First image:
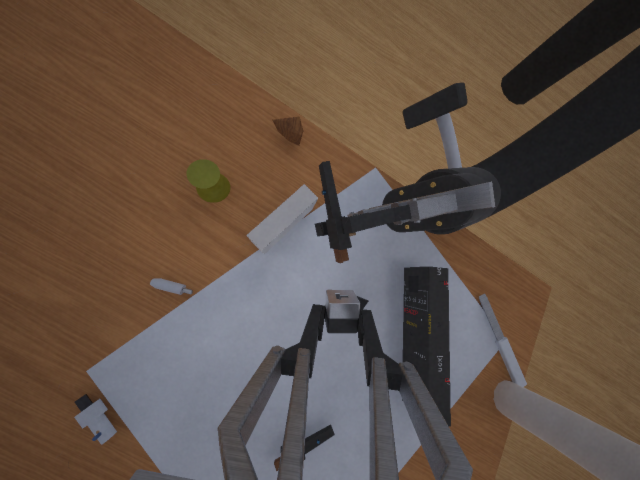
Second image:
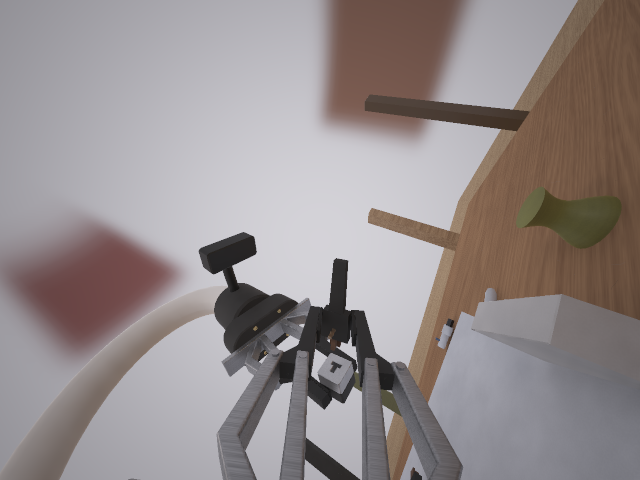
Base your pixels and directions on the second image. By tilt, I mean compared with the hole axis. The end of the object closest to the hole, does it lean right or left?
It leans left.

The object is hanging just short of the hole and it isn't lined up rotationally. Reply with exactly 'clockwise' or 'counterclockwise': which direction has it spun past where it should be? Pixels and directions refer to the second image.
counterclockwise

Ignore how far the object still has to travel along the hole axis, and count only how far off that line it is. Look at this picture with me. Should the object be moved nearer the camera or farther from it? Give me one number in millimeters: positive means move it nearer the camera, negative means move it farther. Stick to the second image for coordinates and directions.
-3.3 mm

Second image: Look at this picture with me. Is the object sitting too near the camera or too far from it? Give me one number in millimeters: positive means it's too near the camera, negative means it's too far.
+3.3 mm

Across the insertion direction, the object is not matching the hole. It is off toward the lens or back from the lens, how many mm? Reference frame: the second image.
Toward the lens, 3.3 mm.

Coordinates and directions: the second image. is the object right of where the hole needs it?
yes

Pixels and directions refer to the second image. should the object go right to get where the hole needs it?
no

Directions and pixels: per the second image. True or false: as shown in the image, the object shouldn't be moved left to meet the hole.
False

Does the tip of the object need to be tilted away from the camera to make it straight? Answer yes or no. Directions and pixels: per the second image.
yes

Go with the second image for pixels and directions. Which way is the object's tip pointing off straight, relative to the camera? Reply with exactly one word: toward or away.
toward

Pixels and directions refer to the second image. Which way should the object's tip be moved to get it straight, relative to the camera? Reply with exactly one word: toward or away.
away
